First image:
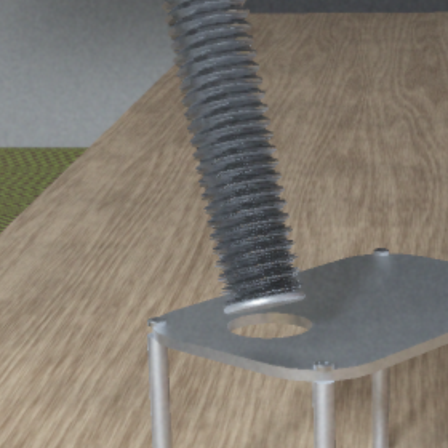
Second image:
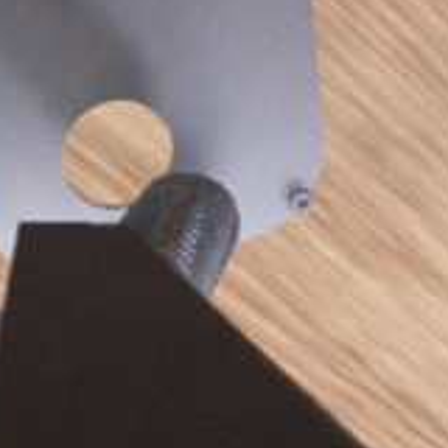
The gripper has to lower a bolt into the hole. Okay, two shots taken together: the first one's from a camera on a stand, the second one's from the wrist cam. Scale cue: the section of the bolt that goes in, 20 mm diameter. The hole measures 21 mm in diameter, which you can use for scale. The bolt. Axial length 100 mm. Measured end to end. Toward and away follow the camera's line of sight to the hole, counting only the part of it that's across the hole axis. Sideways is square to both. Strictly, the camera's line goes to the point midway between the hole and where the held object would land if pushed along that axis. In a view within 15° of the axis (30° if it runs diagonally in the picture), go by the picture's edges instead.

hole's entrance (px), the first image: (269, 325)
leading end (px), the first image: (265, 306)
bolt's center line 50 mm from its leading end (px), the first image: (223, 94)
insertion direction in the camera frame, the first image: [0.01, 0.94, 0.34]
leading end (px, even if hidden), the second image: (187, 221)
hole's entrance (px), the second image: (117, 156)
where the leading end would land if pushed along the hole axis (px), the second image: (179, 203)
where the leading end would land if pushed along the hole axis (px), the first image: (266, 344)
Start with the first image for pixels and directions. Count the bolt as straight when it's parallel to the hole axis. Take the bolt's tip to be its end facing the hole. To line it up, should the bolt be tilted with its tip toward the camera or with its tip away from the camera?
Tilt it 19° with its tip away from the camera.
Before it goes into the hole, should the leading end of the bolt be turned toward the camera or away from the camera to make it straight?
away
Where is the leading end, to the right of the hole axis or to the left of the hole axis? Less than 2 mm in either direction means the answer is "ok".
ok
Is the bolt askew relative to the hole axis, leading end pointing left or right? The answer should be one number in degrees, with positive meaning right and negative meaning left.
+10
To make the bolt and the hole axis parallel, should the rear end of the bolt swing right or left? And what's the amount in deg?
right, 10 degrees
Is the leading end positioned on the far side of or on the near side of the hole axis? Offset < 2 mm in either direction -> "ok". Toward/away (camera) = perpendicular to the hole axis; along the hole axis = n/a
near side
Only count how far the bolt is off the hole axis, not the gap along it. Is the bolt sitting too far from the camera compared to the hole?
No
